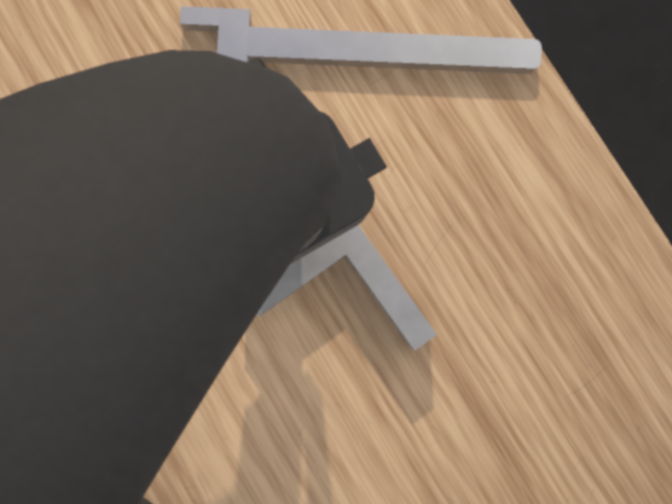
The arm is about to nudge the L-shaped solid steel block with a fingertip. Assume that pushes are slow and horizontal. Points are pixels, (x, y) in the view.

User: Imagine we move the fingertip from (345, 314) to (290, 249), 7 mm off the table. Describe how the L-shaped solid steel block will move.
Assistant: It slides, and turns clockwise by about 10° (seen from above).
